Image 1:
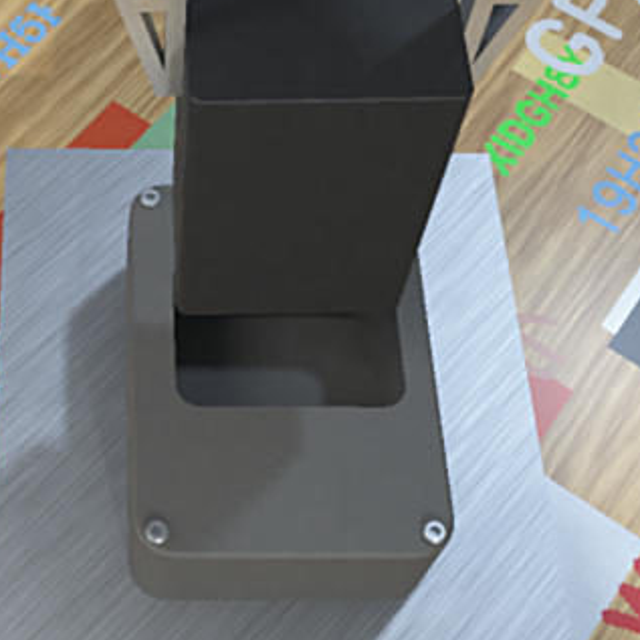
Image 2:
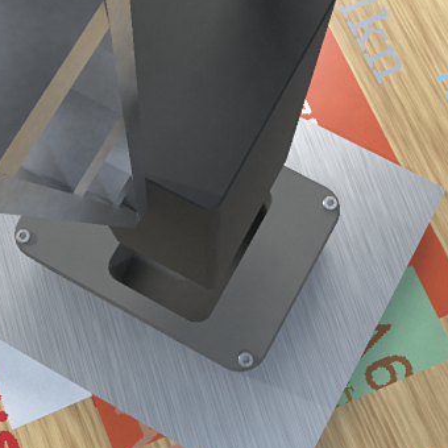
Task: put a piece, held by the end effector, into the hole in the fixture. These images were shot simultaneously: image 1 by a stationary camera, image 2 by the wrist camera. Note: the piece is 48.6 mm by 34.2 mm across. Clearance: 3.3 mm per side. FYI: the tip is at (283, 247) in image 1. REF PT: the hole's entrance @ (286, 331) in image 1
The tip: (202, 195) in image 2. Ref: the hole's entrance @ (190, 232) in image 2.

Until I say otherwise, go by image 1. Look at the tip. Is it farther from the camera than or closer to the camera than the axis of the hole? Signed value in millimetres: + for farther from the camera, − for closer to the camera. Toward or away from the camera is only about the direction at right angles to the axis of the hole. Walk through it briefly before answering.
Image 1: tip at (283, 247), hole at (286, 331)
Image 2: tip at (202, 195), hole at (190, 232)
Let g be the gap along the axis, d the offset away from image 1's camera, and s the offset to the right in image 1
s ≈ -5.9 mm
In image 1 it looks 17.8 mm out along the axis: 0.5 g + 0.87 d + 0.02 s = 17.8
In image 2 it looks 10.0 mm out along the axis: 0.25 g - 0.82 d - 0.52 s = 10.0
Solving: g = 33.0 mm, d = 1.6 mm
Answer: 1.6

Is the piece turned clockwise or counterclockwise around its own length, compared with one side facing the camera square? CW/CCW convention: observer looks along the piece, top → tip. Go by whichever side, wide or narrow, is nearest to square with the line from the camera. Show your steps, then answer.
Across its tip, its midline runs from (174, 249) to (391, 245)
Square to the camera, that would run from (176, 228) to (391, 266)
So it's rolled about 13° counterclockwise
Answer: Counterclockwise

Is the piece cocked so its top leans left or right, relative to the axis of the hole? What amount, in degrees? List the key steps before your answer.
Tip at (283, 247)
50 mm back along its center line: (308, 107)
If it were straight, that would be at (318, 106)
The difference has a component of 9.0 px left
At about 5.27 px/mm, that's 9.0 / 5.27 = 1.7 mm
Its top leans asin(1.7 / 50) = 2° that way, so its tip points right
Answer: Left, 2°

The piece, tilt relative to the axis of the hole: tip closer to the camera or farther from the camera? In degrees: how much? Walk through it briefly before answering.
If it were straight, the piece would be seen about 33° from end-on
It's seen about 33° from end-on
Its top leans 33 - 33 = 0°
Answer: 0°

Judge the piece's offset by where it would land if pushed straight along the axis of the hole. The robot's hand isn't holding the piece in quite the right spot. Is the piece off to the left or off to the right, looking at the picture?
It's off to the left.

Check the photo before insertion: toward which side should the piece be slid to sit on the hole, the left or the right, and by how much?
The right, 5.9 mm
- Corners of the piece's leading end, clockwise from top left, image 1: (171, 186), (383, 182), (400, 311), (177, 316)
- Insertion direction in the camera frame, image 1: [-0.04, 0.48, 0.88]
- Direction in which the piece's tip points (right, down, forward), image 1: [0.00, 0.48, 0.88]
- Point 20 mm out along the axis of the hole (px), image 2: (187, 217)
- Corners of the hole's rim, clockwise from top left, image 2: (178, 142), (278, 193), (203, 328), (102, 272)
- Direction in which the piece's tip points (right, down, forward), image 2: [0.03, 0.20, 0.98]
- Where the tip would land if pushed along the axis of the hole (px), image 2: (205, 224)
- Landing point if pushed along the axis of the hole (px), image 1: (264, 319)

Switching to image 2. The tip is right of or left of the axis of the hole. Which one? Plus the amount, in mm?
Right, 5.3 mm

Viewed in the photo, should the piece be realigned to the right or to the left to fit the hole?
Left
